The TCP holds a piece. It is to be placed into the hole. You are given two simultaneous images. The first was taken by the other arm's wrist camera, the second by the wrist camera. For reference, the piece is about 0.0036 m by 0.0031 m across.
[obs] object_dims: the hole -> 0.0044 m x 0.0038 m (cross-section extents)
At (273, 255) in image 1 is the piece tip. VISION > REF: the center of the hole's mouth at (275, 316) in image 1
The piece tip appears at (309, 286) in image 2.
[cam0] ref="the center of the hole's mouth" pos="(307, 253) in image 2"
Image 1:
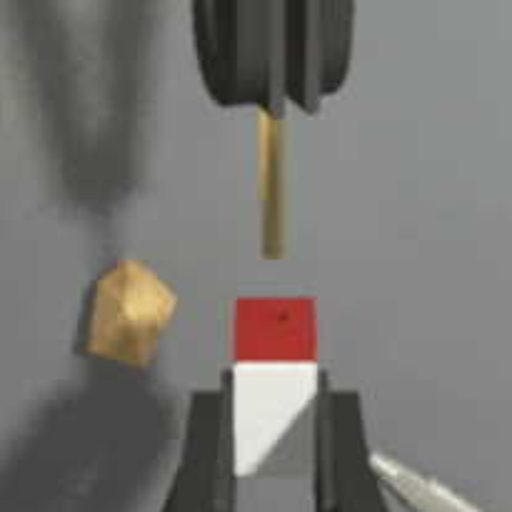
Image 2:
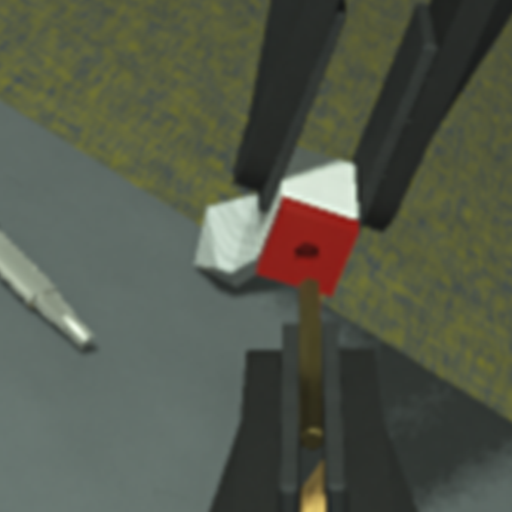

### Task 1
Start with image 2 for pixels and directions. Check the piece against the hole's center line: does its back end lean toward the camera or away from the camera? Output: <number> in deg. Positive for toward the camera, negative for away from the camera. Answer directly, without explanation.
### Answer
0
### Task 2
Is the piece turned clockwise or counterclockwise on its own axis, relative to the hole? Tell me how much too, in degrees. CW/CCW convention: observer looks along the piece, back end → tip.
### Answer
Unclear from this view: probably between 23 degrees clockwise and 14 degrees counterclockwise. I'd look again from closer, or from another side.
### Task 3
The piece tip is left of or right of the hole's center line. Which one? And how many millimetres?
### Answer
0 mm
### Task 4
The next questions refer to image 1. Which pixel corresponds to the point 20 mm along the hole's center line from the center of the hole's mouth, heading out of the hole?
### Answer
(275, 203)
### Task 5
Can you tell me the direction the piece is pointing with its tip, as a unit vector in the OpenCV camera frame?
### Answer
[0.00, 0.88, 0.47]
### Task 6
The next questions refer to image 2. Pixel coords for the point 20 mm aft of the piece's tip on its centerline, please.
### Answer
(310, 353)
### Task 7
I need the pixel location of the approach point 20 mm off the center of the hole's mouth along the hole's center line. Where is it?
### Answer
(307, 315)
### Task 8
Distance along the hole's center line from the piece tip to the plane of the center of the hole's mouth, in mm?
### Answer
11 mm
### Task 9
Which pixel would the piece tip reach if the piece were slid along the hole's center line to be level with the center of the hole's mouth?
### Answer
(309, 254)
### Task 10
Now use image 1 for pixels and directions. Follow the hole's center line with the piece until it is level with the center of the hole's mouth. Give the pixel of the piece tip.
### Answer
(273, 316)
